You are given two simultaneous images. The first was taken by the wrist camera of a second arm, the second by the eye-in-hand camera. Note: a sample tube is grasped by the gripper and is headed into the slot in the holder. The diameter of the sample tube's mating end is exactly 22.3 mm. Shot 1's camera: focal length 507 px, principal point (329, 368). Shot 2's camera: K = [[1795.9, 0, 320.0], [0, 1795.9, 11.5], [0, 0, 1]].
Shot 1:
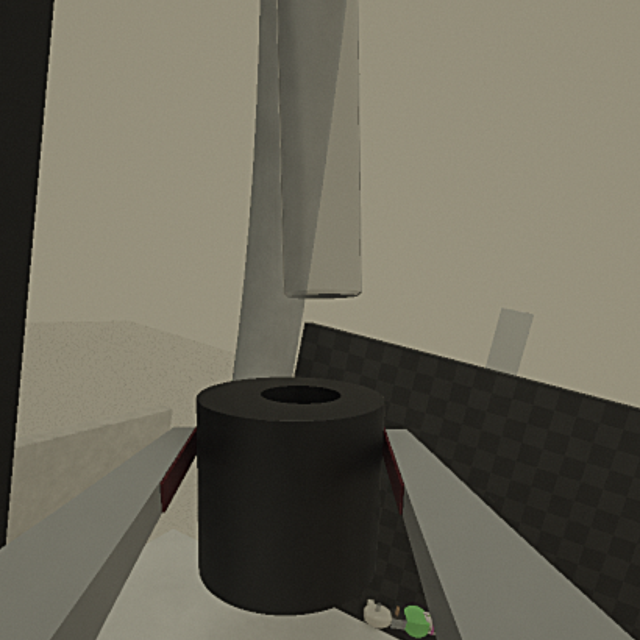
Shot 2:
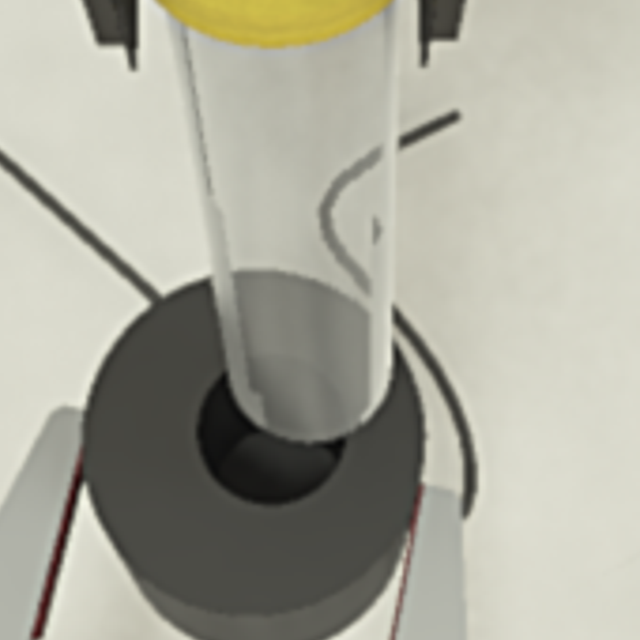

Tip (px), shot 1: (322, 296)
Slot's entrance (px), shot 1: (301, 394)
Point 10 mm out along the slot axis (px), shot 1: (301, 359)
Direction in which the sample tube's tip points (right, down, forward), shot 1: [0.02, 1.00, 0.07]
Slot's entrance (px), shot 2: (271, 428)
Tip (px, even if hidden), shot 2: (310, 365)
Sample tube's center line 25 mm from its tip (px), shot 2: (304, 291)
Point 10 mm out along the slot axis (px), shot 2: (270, 413)
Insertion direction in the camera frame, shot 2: [0.00, 0.44, 0.90]
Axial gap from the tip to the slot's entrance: 27.7 mm
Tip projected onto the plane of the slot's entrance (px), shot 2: (311, 413)
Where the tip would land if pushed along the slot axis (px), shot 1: (319, 391)

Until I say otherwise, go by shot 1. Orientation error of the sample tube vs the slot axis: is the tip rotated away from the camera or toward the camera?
Toward

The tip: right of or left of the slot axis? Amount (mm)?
5.4 mm right

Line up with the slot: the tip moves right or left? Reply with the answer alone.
Left

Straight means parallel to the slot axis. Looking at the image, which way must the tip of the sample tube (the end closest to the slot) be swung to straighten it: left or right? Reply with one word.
left

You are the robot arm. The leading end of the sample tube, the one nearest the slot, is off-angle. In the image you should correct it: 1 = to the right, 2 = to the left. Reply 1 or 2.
2

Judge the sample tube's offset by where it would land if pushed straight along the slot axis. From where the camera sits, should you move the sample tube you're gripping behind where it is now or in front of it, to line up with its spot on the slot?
In front

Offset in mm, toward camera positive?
-3.5 mm
